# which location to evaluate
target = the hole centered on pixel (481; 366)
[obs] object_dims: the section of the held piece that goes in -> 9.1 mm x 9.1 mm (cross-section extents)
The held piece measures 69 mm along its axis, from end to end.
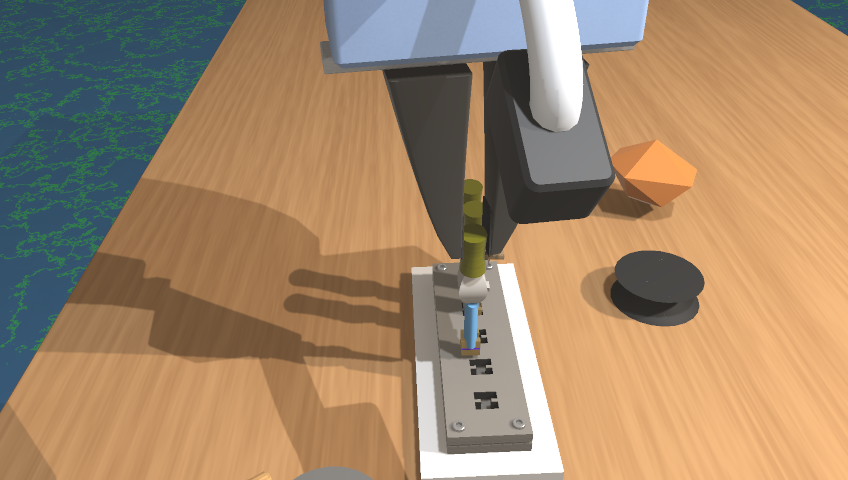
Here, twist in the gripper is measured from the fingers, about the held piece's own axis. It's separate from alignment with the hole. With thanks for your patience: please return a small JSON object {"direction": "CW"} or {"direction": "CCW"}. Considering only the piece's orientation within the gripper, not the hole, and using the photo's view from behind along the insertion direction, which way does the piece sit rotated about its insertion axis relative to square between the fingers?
{"direction": "CW"}

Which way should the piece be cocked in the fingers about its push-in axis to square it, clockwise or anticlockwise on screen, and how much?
anticlockwise, 9°

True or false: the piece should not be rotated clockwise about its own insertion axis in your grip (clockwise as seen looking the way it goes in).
True

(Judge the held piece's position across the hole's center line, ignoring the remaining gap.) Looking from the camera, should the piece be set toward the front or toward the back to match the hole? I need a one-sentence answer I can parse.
It should be set toward the front.

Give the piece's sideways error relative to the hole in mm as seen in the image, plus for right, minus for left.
-6 mm
